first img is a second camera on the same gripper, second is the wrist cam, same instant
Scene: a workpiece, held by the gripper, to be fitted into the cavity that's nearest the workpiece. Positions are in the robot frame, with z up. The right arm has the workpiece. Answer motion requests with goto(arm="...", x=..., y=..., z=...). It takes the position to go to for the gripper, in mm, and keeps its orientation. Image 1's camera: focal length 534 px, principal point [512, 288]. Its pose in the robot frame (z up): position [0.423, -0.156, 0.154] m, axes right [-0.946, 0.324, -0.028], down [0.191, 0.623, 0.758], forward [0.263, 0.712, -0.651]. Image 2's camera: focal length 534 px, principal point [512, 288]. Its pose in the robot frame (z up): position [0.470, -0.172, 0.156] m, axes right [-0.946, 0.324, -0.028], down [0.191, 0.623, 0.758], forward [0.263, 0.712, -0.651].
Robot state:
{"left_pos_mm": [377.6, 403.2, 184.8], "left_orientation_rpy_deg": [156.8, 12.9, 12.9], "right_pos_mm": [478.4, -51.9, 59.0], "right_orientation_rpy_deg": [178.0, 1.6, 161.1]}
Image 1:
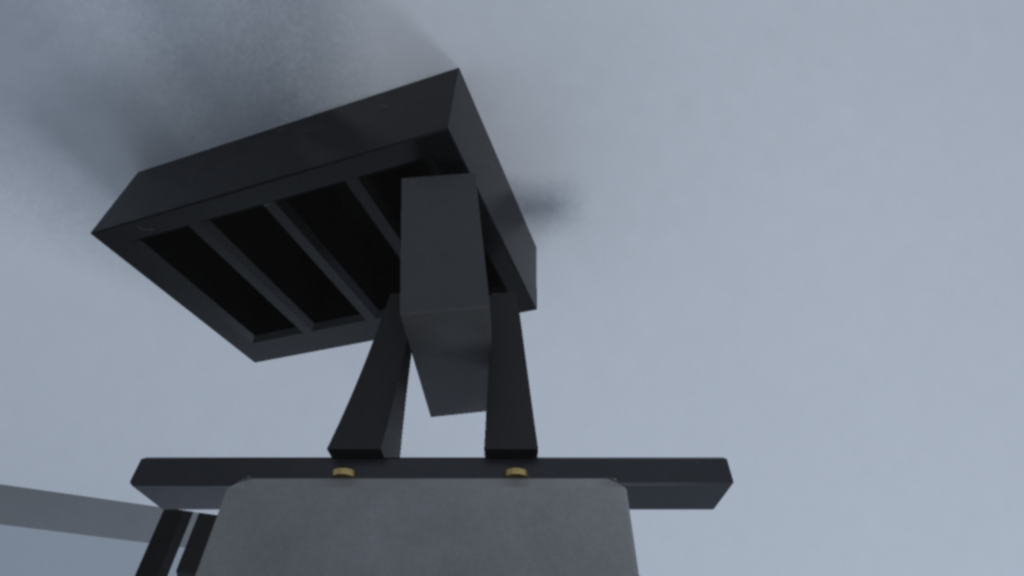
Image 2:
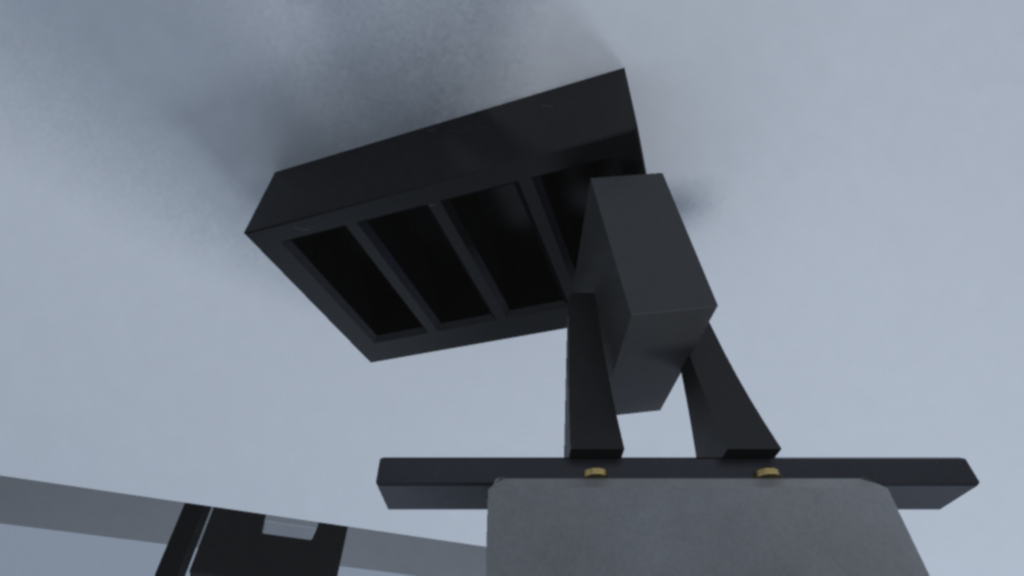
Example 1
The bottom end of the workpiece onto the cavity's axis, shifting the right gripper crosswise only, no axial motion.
goto(arm="right", x=483.0, y=-49.0, z=59.0)
